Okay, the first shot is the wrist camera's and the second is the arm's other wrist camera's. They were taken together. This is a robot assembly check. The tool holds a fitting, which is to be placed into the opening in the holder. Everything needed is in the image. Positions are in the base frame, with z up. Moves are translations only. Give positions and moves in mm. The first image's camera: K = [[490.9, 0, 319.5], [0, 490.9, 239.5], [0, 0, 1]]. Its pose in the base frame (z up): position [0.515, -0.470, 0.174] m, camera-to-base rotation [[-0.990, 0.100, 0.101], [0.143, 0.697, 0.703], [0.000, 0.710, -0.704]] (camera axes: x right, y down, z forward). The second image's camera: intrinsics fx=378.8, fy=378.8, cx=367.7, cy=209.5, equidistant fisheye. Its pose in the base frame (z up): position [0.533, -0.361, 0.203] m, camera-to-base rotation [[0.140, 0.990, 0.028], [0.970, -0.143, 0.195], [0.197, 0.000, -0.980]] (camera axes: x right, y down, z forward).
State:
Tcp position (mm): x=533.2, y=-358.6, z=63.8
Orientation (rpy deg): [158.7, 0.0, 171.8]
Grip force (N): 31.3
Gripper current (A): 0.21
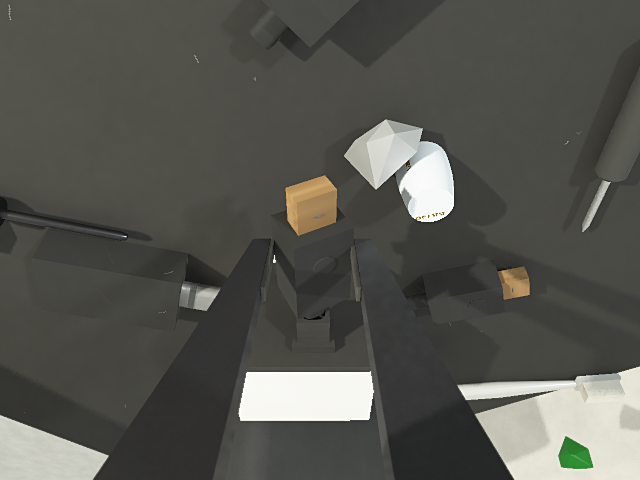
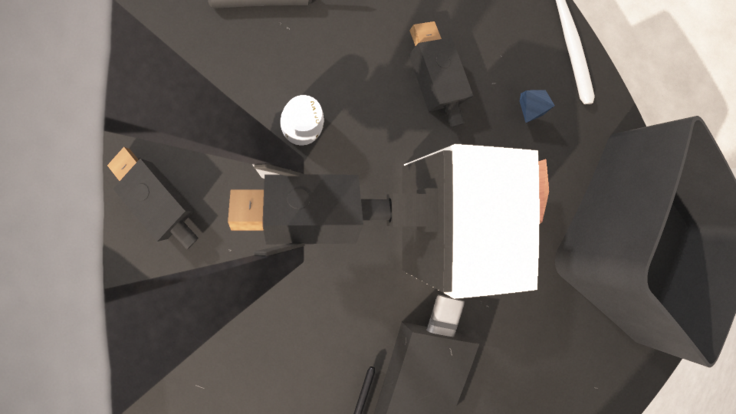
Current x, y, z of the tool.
x=533.2, y=-358.6, z=63.8
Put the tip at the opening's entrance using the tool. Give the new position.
x=533.5, y=-358.3, z=63.9
